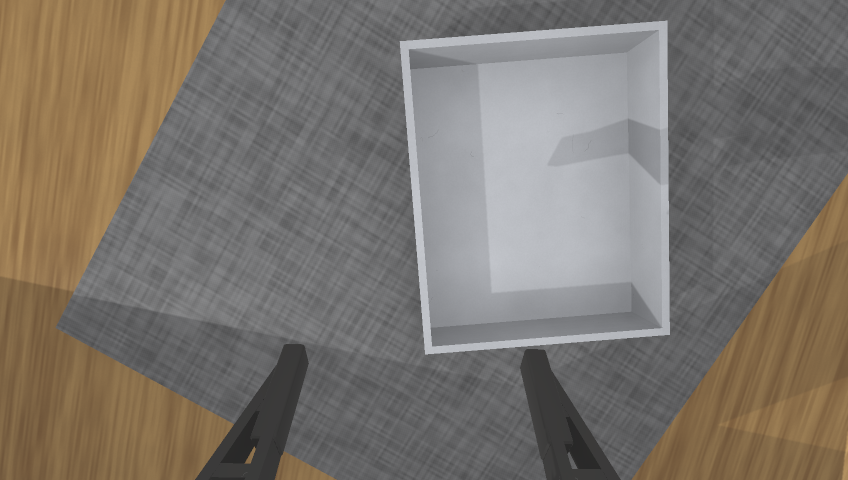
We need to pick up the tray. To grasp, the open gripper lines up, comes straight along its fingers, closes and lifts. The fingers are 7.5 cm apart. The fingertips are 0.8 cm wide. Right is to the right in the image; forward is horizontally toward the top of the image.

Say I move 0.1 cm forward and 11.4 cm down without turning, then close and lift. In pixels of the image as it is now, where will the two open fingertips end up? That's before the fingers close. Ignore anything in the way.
[358, 281] and [475, 283]

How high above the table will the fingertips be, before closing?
-1.5 cm

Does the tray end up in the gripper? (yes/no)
no

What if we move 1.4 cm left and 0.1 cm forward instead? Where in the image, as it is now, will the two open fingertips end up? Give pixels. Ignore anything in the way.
[266, 351] and [481, 355]
